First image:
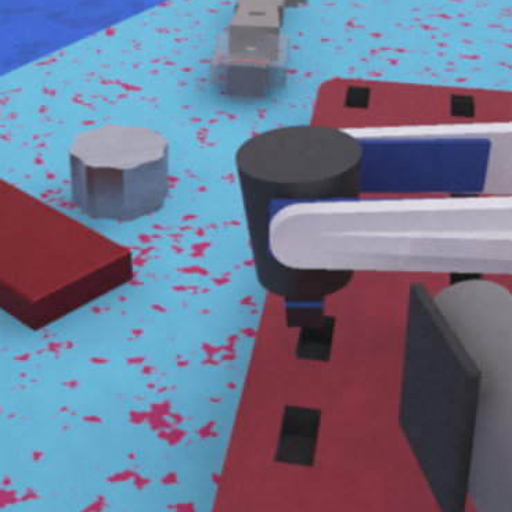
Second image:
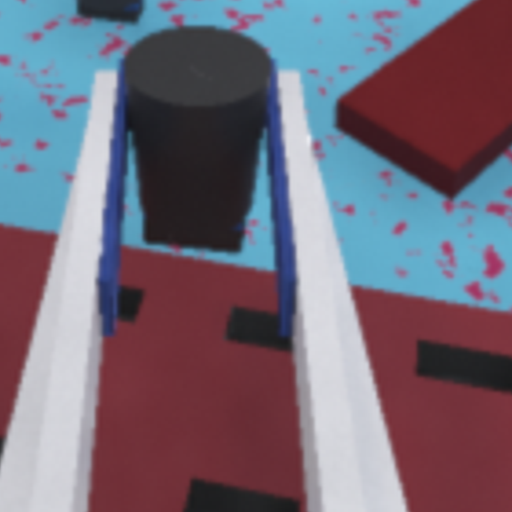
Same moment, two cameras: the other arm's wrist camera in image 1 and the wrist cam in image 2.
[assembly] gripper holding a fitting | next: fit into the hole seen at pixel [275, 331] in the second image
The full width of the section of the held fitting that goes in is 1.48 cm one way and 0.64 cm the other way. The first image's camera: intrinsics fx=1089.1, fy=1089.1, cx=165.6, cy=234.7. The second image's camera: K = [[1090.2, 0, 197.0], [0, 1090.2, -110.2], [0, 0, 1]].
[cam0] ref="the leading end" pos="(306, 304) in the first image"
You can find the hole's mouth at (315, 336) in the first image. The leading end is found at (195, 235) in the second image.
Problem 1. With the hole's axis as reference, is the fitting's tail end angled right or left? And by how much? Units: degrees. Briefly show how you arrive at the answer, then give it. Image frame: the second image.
Leading end at (195, 235)
30 mm back along its center line: (197, 64)
If it were straight, that would be at (195, 78)
The difference has a component of 1.4 px right
At about 7.25 px/mm, that's 1.4 / 7.25 = 0.2 mm
Its tail end leans asin(0.2 / 30) = 0° that way
=> 0 deg
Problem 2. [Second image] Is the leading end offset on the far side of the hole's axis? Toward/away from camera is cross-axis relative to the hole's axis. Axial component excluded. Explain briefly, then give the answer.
The second image: leading end at (195, 235), hole at (275, 331)
The first image: leading end at (306, 304), hole at (315, 336)
Let g be the gap along the axis, d the offset away from the second image's camera, and s the offset to the right in the second image
s ≈ -12.5 mm
In the second image it looks 12.3 mm out along the axis: 0.62 g + 0.78 d + 0.04 s = 12.3
In the first image it looks 5.6 mm out along the axis: 0.8 g - 0.07 d + 0.59 s = 5.6
Solving: g = 16.5 mm, d = 3.3 mm
=> yes
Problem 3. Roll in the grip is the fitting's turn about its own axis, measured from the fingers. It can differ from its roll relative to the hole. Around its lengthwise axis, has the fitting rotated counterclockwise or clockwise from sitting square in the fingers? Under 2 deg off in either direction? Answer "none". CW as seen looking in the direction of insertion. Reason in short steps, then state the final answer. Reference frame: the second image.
Across its leading end, its midline runs from (149, 230) to (241, 240)
Square in the fingers, that would run from (148, 234) to (242, 235)
So it's rolled about 9° clockwise
=> clockwise
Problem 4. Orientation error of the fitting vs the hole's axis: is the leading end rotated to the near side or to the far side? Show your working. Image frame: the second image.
If it were straight, the fitting would be seen about 43° from end-on
It's seen about 49° from end-on
Its tail end leans 49 - 43 = 6° to the far side, so its leading end points to the near side
=> near side
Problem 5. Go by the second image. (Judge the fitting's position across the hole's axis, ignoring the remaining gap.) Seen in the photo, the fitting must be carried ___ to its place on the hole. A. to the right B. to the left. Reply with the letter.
A
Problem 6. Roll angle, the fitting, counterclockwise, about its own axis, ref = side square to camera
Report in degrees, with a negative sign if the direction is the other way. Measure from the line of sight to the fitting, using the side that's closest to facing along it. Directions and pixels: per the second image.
-8
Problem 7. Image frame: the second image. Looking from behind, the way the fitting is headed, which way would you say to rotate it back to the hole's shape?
Clockwise.
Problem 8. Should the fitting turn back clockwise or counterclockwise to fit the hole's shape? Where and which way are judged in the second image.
clockwise
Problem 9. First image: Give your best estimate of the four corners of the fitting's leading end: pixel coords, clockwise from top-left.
(291, 282), (325, 282), (322, 327), (287, 327)
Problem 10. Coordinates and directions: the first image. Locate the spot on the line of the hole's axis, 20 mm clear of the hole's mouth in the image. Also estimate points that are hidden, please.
(322, 250)
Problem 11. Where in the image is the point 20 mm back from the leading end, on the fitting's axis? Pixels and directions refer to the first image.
(301, 207)
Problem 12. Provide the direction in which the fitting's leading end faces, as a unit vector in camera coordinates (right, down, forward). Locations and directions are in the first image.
[0.11, 0.85, 0.51]
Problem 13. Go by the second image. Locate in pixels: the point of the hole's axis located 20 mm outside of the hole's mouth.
(280, 238)
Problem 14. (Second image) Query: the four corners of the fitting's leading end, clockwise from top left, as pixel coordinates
(153, 216), (244, 226), (239, 254), (145, 243)
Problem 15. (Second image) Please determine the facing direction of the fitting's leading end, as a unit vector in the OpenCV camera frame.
[-0.01, 0.92, 0.40]
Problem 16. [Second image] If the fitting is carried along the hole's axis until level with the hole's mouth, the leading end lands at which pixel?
(195, 309)
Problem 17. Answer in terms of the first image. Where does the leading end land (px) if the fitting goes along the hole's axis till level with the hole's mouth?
(301, 376)
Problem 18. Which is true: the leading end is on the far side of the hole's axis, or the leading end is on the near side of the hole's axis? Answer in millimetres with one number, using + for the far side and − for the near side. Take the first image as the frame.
-12.8
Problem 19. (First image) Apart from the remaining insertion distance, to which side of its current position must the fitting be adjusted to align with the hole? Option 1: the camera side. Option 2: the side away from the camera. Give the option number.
2
